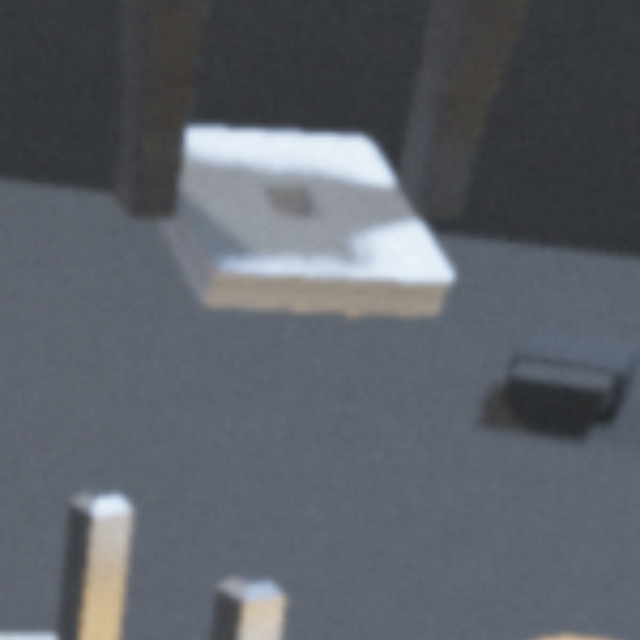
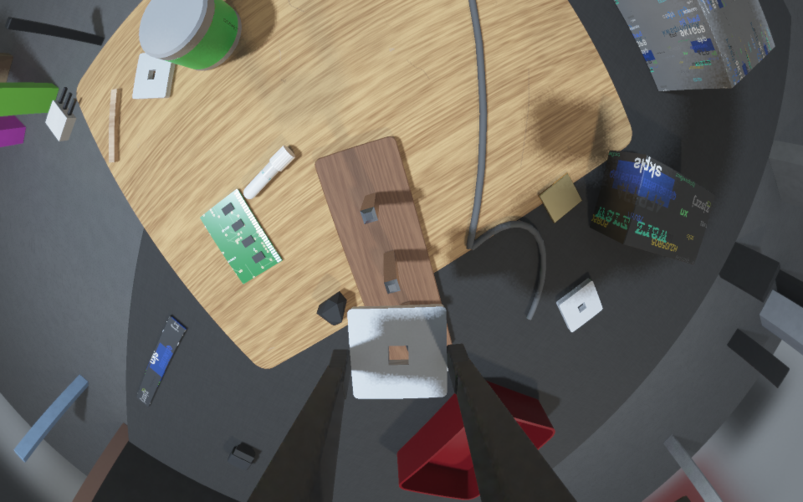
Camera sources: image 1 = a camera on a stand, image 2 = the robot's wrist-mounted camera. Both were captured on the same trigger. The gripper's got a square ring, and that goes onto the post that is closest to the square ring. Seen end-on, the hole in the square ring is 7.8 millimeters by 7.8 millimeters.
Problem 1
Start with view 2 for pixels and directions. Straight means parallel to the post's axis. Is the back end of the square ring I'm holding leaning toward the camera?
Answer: Yes.
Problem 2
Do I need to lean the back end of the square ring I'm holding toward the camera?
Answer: No.
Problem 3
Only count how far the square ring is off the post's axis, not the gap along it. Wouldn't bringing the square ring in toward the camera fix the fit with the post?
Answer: Yes
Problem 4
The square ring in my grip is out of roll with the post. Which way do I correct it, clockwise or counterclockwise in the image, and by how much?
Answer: Counterclockwise, by 14°.
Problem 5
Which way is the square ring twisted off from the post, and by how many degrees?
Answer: Clockwise, 14°
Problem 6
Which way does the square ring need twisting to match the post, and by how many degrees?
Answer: Counterclockwise, 14°
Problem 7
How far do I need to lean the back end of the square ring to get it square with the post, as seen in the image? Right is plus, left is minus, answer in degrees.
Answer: 4°
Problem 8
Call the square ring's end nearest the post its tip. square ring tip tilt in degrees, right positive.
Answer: 4
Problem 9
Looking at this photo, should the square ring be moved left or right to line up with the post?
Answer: It should be moved left.
